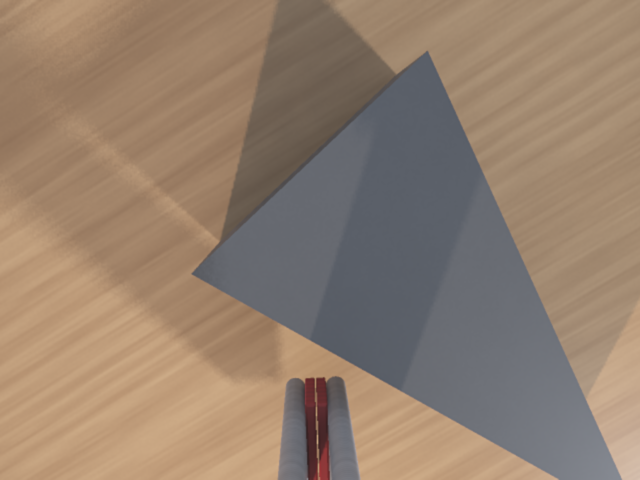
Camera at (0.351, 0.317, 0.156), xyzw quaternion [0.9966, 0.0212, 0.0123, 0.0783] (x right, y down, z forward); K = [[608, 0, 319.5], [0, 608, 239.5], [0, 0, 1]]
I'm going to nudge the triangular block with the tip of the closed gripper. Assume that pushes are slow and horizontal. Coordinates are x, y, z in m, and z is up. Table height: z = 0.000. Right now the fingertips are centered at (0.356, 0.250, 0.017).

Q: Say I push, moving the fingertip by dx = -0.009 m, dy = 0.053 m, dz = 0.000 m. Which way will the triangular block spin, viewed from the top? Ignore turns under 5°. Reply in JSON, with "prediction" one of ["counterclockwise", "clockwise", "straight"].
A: {"prediction": "clockwise"}

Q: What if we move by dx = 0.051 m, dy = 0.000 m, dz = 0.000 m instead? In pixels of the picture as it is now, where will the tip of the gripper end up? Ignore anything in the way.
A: (524, 428)

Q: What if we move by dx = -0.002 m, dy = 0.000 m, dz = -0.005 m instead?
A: (308, 413)
